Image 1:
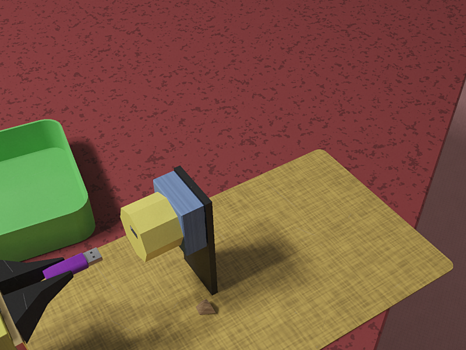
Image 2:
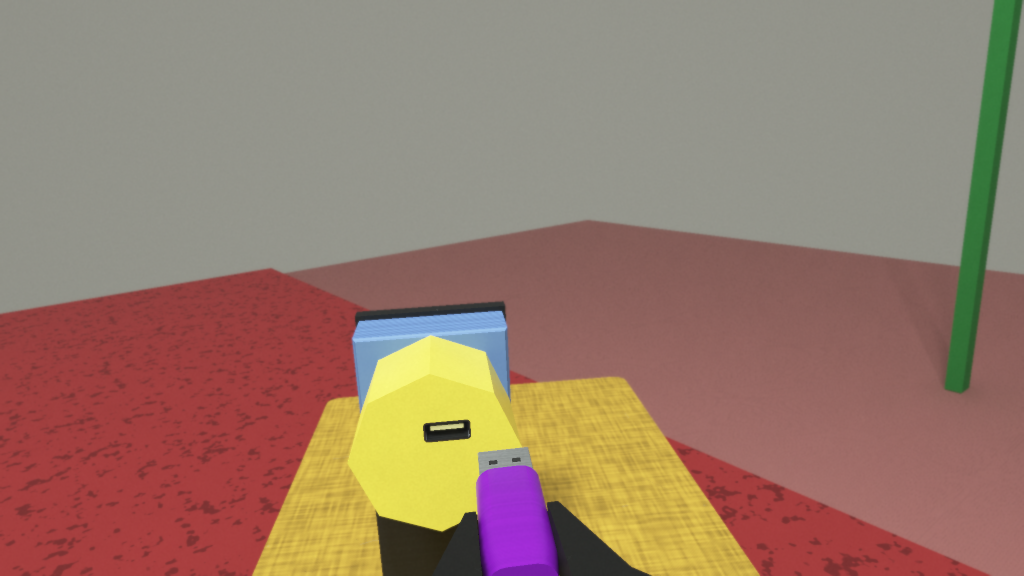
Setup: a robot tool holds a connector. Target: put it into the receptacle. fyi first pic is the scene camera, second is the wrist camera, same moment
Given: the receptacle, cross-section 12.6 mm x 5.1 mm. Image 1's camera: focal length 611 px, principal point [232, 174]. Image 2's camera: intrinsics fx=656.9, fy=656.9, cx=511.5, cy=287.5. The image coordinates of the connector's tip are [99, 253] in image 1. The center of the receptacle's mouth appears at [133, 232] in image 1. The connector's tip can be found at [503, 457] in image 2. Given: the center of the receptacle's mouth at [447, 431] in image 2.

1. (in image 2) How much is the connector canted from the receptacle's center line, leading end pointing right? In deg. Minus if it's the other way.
1

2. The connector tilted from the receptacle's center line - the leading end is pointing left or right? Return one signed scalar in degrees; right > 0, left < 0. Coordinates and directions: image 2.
1

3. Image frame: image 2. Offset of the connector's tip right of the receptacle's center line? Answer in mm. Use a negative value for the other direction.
14

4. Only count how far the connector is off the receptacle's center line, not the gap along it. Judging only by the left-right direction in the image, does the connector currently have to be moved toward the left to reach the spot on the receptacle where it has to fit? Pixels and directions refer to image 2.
Yes

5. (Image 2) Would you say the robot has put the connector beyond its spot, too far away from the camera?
No

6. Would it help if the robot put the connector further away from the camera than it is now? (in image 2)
Yes

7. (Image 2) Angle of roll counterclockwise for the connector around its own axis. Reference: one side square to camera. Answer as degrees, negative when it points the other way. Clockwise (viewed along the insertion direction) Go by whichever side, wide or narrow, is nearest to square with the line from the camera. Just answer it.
-3
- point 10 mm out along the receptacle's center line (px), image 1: [123, 237]
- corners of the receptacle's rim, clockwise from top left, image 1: [130, 225], [136, 234], [137, 238], [131, 229]
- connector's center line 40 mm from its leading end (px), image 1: [51, 275]
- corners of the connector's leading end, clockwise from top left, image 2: [477, 451], [528, 446], [529, 463], [479, 469]
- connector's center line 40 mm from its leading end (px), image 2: [520, 569]
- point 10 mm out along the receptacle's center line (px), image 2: [447, 447]
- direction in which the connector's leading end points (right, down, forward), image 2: [-0.09, -0.24, 0.97]
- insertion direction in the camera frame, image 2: [-0.11, -0.24, 0.96]
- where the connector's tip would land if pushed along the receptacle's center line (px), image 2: [491, 397]
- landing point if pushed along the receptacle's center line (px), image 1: [139, 234]

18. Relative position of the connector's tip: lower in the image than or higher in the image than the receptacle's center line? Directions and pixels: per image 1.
lower

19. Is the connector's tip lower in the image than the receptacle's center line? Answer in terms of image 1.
yes
